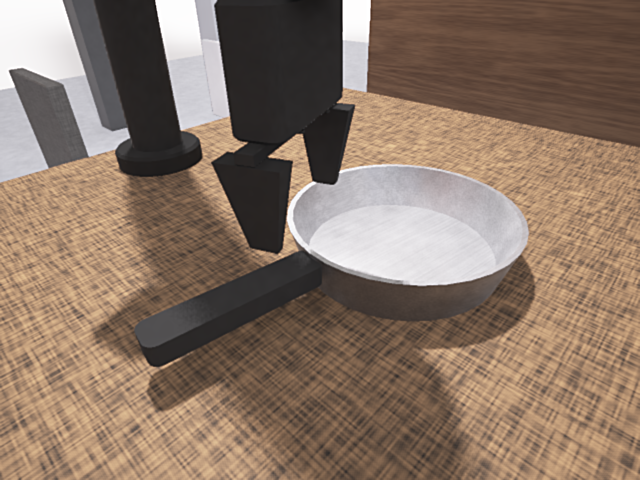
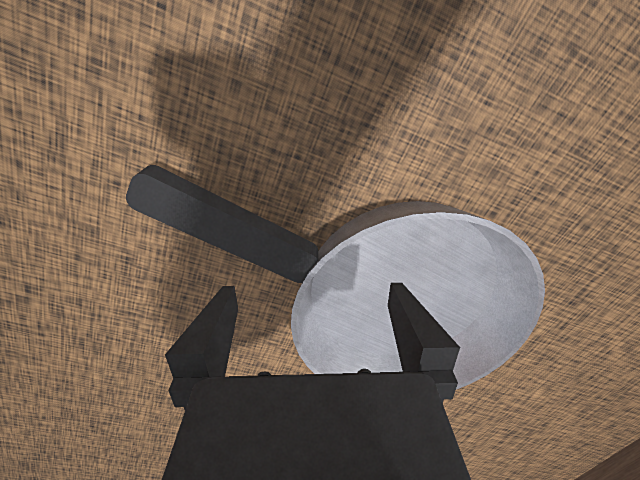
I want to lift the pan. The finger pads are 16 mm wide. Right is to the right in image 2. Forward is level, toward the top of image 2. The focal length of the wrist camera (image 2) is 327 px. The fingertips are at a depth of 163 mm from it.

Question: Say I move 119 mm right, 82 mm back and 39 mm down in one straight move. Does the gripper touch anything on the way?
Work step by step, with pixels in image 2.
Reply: Path of the gripper's tip: (313, 295) to (475, 343)
Height above the table: 62 mm to 23 mm
After 118 mm, a finger hits the pan at (508, 343).
Answer: Yes.

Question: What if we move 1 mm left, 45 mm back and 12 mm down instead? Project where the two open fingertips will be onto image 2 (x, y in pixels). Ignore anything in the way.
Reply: (247, 342) and (374, 339)

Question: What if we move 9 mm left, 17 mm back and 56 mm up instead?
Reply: (189, 431) and (390, 425)

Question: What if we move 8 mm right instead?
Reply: (252, 296) and (404, 293)

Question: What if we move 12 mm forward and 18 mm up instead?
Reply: (225, 303) and (400, 300)
